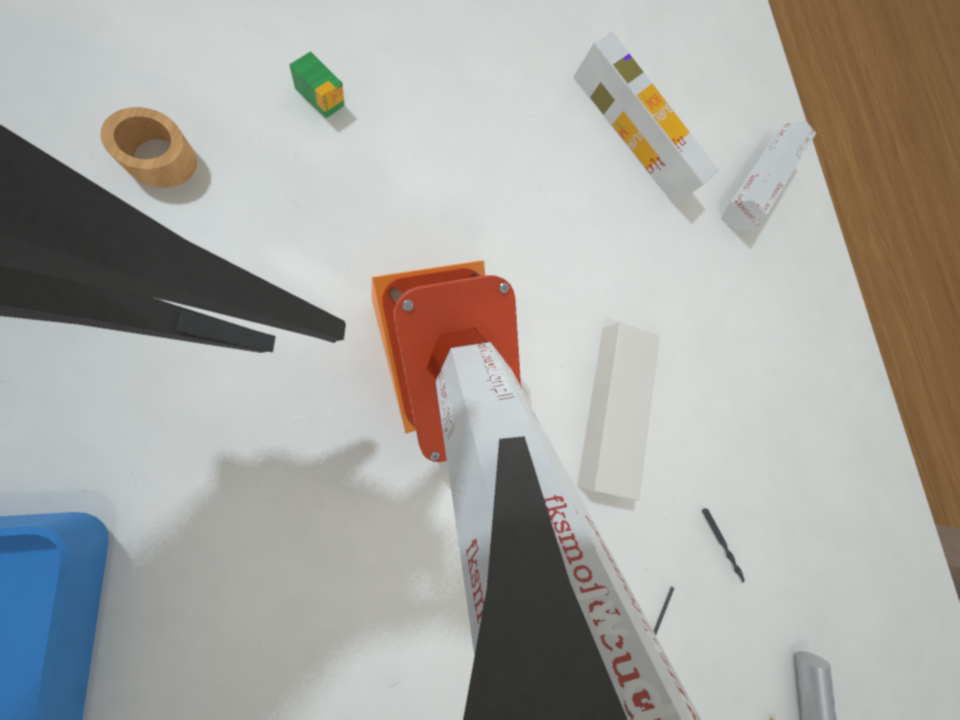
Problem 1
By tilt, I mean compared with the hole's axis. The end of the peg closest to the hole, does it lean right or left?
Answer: It leans right.

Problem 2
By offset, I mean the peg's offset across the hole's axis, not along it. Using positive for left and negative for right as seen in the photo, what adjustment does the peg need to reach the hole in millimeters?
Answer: +1 mm

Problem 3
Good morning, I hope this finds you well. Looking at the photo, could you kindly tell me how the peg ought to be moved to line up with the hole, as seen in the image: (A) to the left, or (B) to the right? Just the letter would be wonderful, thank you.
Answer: A

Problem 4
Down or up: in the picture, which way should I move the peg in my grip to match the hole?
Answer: up

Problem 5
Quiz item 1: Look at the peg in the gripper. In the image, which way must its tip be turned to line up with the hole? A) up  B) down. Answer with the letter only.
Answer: B

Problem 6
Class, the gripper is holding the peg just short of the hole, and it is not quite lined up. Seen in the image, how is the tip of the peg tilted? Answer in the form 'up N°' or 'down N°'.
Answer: up 7°

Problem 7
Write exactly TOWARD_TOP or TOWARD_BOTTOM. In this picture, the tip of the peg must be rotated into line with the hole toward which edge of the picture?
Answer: TOWARD_BOTTOM
